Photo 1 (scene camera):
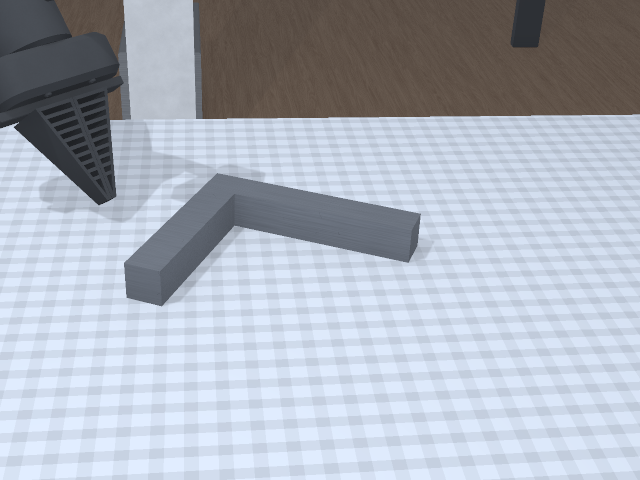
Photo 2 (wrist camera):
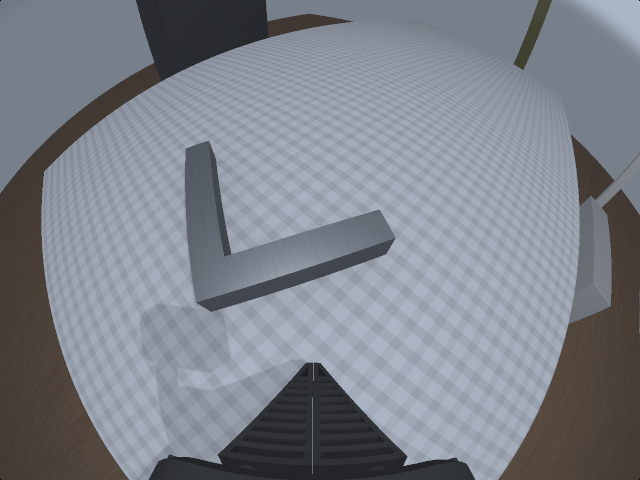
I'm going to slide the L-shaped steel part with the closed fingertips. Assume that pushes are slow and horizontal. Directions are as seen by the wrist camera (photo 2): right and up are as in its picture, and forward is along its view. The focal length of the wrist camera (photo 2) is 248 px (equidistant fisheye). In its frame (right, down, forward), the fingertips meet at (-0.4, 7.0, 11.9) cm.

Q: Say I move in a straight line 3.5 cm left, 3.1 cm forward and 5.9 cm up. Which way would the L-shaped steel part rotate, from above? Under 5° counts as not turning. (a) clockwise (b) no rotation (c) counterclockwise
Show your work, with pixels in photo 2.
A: The push goes from (313, 371) to (257, 257).
In photo 2, it goes mostly up.
The center of mass is at (244, 228).
The push's line passes through the center of mass.
Pushing up, through the center of mass, slides it with almost no turn.
Answer: b

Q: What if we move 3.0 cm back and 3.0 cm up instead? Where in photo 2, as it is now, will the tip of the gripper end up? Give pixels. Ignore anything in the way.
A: (310, 345)

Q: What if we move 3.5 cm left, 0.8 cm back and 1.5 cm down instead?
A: (247, 397)
